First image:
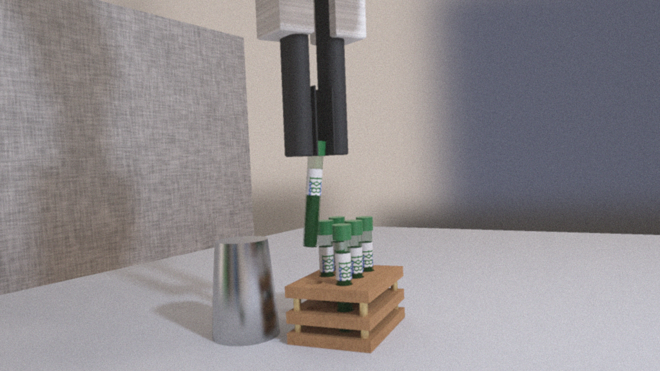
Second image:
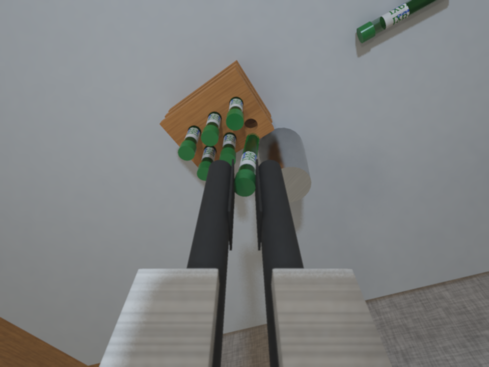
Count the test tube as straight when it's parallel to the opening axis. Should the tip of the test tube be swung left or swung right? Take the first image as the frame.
It should be swung right.
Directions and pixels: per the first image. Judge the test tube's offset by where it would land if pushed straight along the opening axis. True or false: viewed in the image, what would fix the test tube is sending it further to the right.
True
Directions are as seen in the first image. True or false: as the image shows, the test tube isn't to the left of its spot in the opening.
False
